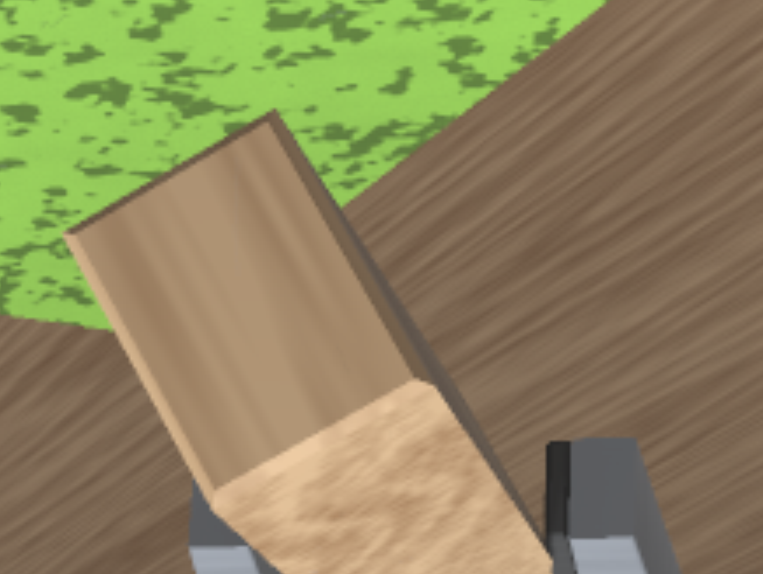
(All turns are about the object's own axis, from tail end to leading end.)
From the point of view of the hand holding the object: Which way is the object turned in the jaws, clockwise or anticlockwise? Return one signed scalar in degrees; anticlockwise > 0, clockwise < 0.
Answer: -28

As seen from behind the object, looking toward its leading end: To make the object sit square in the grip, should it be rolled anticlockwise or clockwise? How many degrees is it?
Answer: 28° anticlockwise

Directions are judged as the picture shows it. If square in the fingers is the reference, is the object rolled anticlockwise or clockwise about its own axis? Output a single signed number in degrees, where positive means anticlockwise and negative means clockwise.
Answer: 28

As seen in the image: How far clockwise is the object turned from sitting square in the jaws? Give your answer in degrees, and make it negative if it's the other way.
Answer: -28
